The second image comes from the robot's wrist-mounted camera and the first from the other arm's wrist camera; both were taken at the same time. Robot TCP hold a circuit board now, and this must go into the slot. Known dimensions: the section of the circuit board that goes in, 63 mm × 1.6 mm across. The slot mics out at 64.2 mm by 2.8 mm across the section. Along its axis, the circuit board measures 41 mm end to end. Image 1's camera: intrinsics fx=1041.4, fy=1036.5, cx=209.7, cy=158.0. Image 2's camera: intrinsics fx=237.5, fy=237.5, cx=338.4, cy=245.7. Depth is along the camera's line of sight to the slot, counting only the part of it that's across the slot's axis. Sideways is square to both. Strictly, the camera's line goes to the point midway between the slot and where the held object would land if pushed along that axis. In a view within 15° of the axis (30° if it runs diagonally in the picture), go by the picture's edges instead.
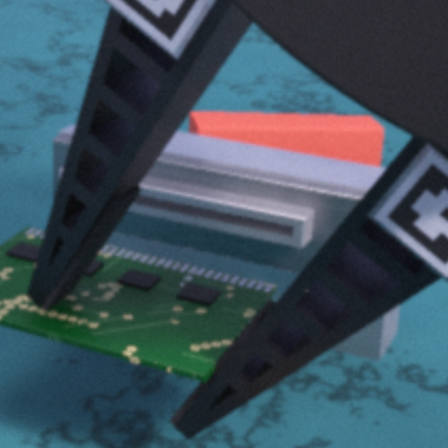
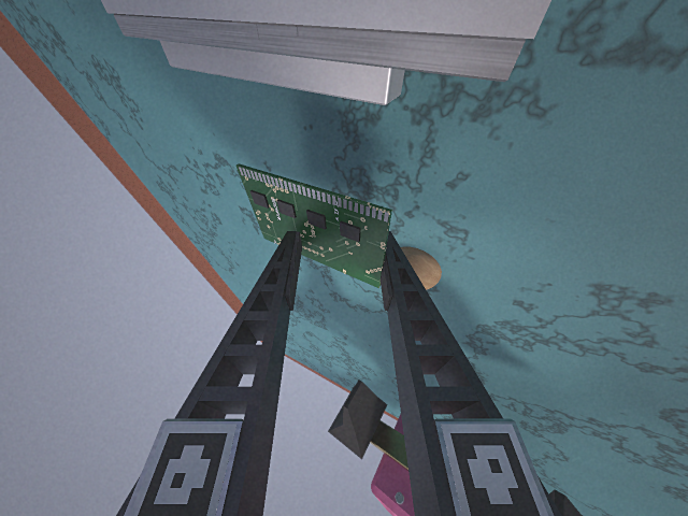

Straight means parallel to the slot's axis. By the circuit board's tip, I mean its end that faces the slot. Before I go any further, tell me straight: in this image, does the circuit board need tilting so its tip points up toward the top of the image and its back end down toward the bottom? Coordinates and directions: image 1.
No
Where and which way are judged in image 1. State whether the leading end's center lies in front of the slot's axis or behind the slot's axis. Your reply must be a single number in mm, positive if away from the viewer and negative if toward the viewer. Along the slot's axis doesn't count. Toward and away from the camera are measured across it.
-4
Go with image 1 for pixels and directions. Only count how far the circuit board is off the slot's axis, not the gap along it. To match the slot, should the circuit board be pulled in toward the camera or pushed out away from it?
Pushed out
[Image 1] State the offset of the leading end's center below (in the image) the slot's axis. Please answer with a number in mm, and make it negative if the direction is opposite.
6
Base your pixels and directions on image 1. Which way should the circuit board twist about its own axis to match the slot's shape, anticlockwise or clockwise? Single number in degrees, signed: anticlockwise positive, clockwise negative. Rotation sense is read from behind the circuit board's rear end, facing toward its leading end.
1.3
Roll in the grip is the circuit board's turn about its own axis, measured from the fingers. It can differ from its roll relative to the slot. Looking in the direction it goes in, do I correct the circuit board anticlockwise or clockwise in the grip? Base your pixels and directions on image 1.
clockwise
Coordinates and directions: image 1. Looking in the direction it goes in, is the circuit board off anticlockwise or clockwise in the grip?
anticlockwise
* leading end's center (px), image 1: [146, 257]
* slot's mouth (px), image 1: [175, 207]
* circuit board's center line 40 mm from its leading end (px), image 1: [58, 336]
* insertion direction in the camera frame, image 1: [0.41, -0.28, 0.87]
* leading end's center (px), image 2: [303, 184]
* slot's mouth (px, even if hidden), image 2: [266, 79]
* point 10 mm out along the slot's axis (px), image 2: [274, 120]
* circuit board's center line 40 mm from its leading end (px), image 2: [316, 259]
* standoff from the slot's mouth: 29 mm
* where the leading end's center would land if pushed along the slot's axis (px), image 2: [290, 81]
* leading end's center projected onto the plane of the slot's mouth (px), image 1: [199, 216]
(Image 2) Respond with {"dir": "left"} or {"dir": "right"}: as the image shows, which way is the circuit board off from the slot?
{"dir": "right"}
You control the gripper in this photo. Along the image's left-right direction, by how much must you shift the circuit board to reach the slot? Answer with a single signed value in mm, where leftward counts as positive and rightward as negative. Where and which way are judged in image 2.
+6 mm
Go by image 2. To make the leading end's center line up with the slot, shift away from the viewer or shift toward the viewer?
away
